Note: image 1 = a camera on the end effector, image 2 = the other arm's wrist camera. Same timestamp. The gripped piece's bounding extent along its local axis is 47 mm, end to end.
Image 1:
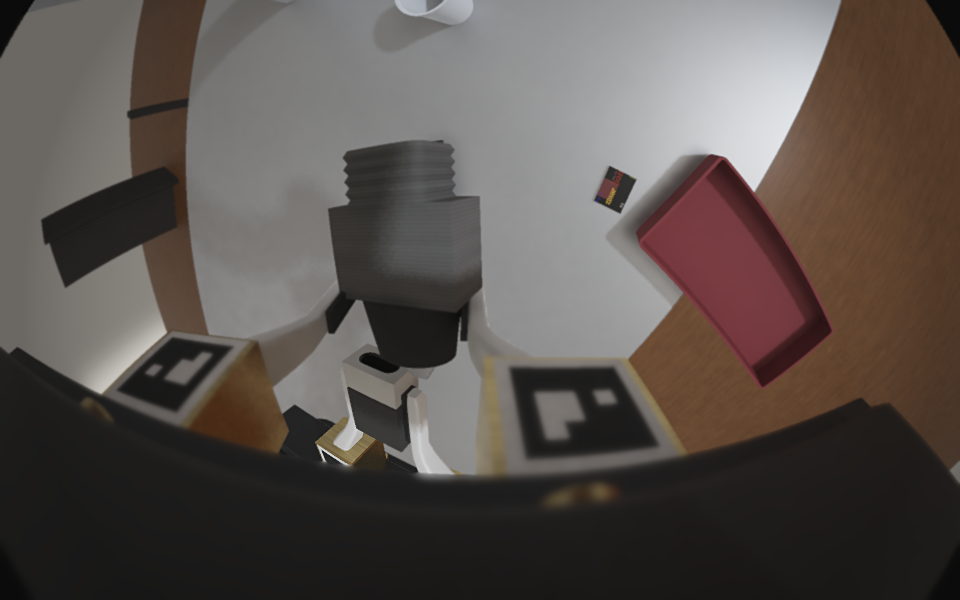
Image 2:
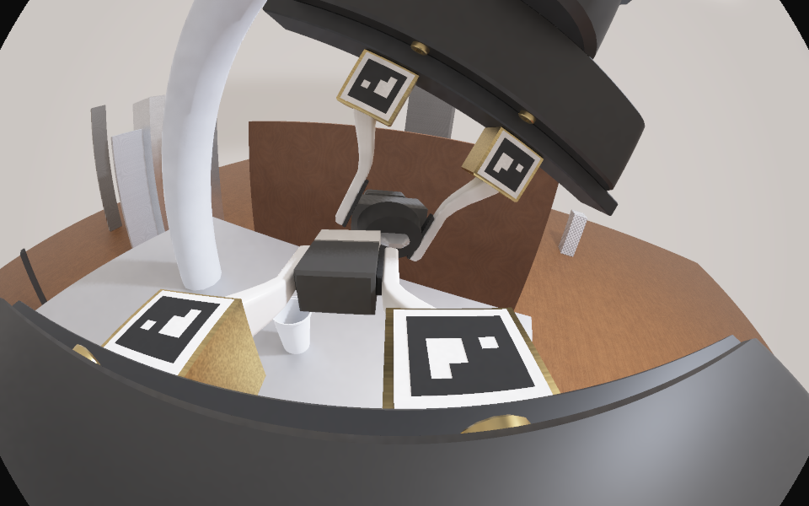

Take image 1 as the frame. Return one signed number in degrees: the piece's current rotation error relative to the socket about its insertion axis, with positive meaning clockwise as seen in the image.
-4
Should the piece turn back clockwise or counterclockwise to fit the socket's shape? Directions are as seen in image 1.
clockwise
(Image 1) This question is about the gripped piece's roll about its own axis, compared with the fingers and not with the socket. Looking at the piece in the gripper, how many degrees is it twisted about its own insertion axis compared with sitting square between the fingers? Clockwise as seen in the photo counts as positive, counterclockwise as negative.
22°
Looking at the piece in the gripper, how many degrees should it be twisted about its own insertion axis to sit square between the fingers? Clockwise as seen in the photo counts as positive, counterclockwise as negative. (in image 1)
-22°
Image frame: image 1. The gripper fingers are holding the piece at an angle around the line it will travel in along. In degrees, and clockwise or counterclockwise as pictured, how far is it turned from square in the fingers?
22 degrees, clockwise
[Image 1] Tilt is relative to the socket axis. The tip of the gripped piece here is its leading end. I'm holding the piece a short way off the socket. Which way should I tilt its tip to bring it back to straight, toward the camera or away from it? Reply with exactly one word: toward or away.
away
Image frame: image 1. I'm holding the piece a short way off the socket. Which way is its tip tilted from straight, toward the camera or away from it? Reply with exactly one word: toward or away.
toward
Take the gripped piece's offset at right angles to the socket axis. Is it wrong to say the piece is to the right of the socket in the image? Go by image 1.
No
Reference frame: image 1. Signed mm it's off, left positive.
-9.1 mm
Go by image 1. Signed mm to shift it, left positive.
9.1 mm
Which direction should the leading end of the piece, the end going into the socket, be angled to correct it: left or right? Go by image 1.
left
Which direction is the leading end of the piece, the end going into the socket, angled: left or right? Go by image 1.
right
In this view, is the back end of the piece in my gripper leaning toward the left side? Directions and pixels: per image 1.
Yes
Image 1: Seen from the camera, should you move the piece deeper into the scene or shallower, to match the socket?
Deeper
